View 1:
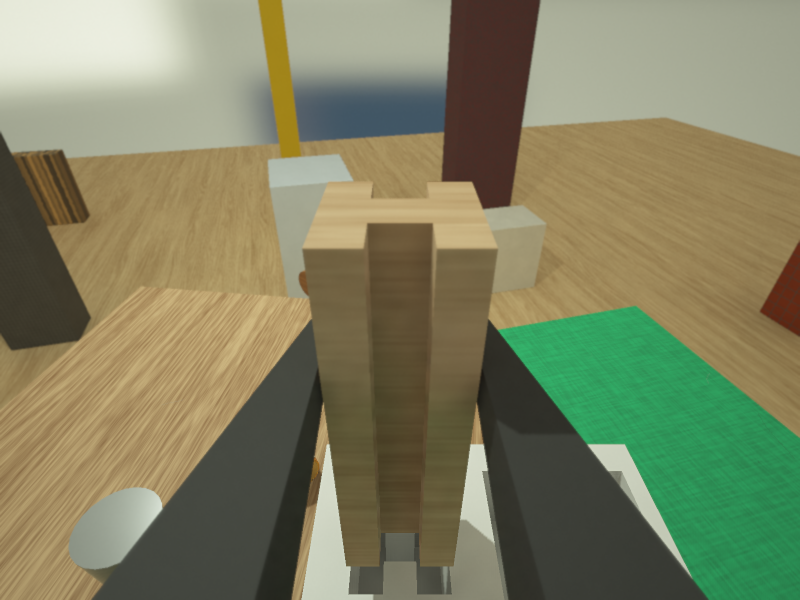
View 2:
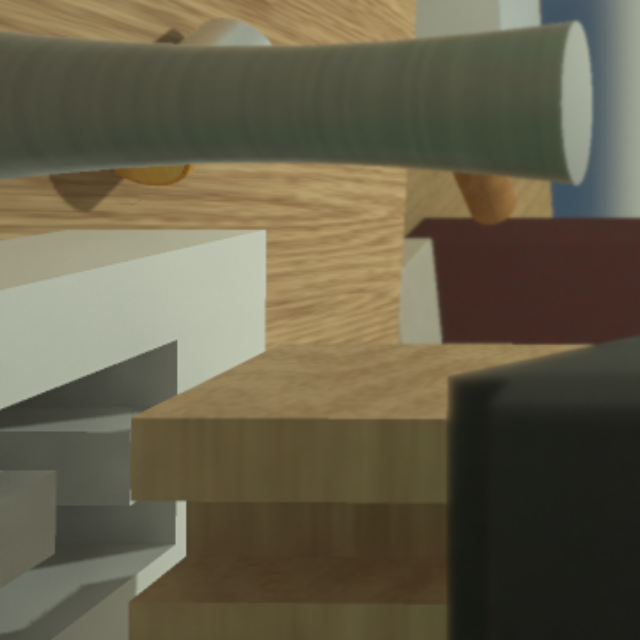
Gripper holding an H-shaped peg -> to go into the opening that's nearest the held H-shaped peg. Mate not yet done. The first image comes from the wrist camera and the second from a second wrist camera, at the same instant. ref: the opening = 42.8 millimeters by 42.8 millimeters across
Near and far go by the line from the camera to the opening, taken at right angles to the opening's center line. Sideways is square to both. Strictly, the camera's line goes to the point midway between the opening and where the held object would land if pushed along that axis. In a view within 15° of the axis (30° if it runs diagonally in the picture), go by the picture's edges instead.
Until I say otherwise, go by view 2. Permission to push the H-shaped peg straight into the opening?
Yes. It's lined up and straight, so push it straight in.
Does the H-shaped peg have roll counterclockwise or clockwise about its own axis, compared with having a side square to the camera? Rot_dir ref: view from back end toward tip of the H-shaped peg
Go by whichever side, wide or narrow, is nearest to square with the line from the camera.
counterclockwise
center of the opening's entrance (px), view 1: (400, 541)
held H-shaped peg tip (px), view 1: (399, 514)
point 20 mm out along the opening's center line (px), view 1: (400, 517)
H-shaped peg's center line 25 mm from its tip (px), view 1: (399, 479)
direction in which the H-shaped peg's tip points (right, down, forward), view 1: [0.00, 0.83, 0.56]
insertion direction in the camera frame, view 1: [0.00, 0.83, 0.56]
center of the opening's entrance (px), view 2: (95, 489)
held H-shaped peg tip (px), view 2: (215, 489)
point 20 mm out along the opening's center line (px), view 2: (203, 489)
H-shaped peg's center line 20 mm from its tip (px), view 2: (324, 490)
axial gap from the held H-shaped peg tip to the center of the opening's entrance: 22 mm
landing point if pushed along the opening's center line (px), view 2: (94, 489)
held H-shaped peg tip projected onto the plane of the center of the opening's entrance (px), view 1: (399, 542)
